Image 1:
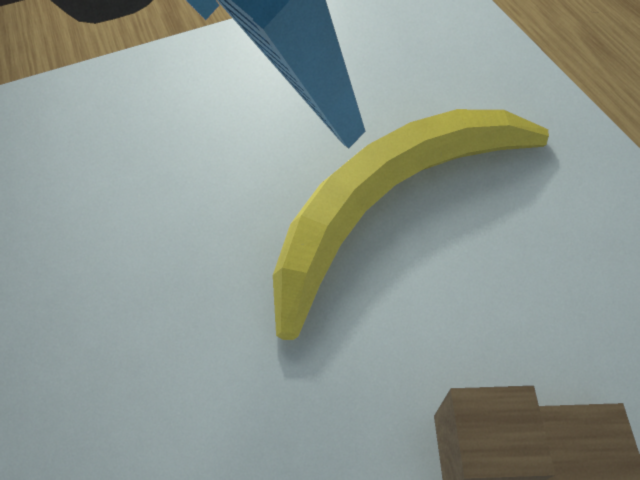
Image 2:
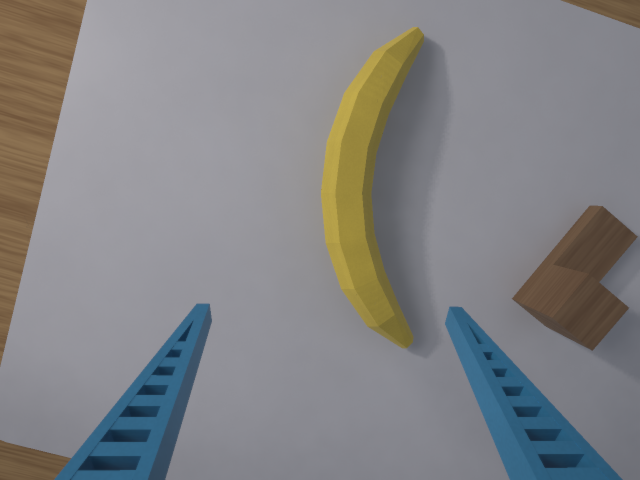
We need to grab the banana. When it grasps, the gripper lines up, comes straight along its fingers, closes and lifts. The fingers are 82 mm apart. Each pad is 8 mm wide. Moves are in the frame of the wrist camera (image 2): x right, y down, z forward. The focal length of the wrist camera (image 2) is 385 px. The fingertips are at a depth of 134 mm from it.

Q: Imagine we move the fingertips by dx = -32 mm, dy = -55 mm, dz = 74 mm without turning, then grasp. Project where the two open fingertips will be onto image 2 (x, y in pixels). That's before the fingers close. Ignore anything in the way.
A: (189, 183) and (342, 187)

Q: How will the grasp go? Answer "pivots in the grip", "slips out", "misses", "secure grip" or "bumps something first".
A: bumps something first
